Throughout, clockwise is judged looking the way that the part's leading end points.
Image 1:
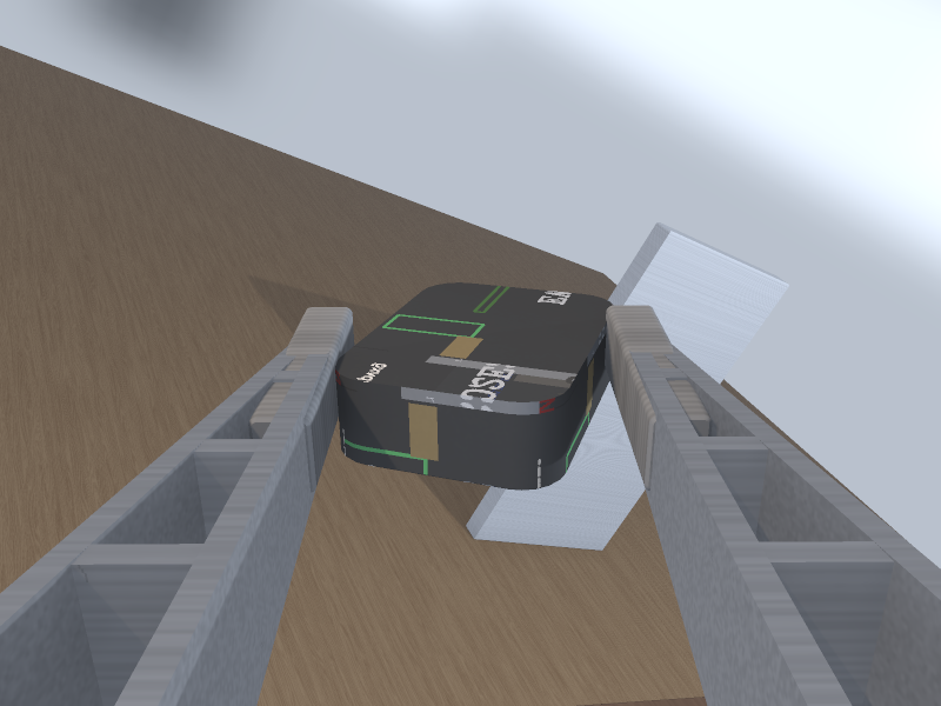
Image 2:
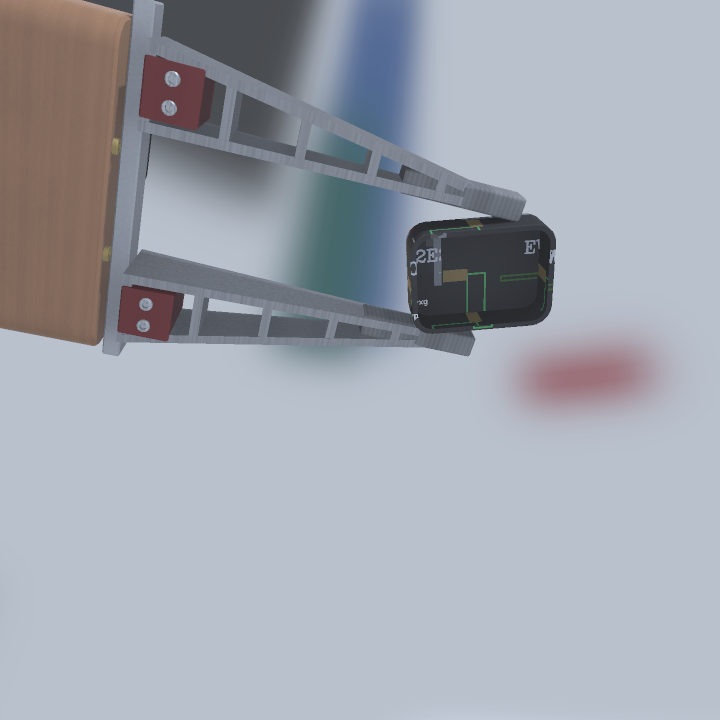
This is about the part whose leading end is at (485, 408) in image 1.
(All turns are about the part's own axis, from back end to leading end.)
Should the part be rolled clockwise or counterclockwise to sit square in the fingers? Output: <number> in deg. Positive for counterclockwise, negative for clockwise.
19

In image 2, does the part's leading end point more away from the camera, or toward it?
Toward
